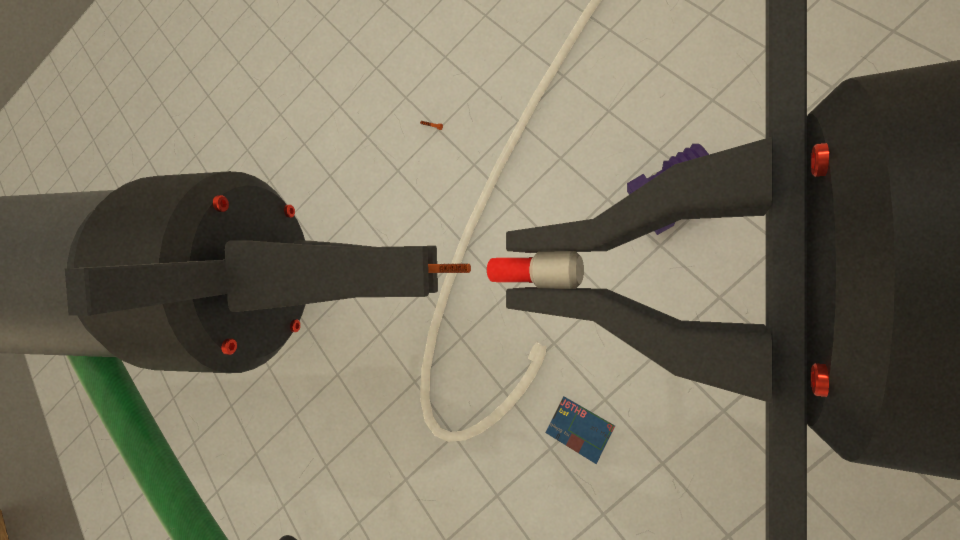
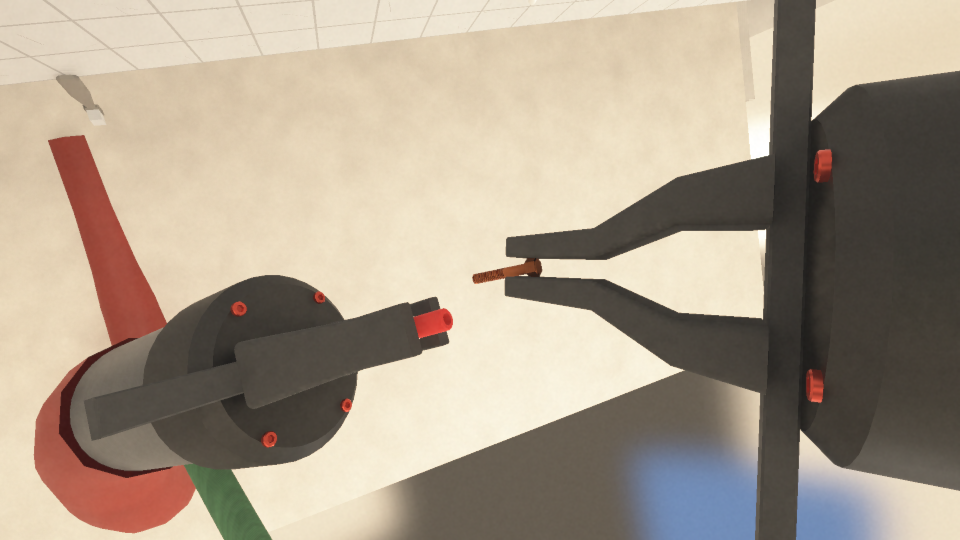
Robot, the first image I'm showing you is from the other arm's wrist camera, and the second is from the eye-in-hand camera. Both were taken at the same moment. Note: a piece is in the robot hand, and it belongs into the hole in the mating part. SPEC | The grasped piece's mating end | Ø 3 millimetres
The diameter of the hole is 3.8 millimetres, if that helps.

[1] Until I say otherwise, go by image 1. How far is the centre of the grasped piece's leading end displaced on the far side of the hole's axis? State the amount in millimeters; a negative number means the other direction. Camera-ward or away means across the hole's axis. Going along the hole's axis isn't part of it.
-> 9
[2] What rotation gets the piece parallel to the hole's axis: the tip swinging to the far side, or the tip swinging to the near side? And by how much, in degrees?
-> 6 deg to the near side
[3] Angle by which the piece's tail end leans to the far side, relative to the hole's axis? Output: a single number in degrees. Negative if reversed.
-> -6
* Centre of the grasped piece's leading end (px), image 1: [469, 268]
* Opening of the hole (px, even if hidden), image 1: [491, 270]
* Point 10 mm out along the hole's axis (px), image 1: [460, 270]
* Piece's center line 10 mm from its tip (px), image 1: [440, 268]
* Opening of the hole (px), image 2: [447, 318]
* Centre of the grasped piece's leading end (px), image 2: [474, 279]
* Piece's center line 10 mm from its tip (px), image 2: [506, 272]
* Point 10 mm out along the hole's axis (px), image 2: [475, 310]
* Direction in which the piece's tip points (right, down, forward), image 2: [-0.86, 0.18, 0.48]
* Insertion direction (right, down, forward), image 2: [-0.84, 0.28, 0.47]
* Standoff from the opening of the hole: 12 mm
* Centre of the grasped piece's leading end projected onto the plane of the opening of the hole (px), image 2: [440, 290]
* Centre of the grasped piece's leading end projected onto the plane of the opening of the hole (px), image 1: [505, 268]
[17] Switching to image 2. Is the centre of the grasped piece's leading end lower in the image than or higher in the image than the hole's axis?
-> Higher
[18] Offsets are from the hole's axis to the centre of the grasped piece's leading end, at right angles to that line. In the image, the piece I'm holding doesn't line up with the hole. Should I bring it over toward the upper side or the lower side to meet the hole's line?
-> lower
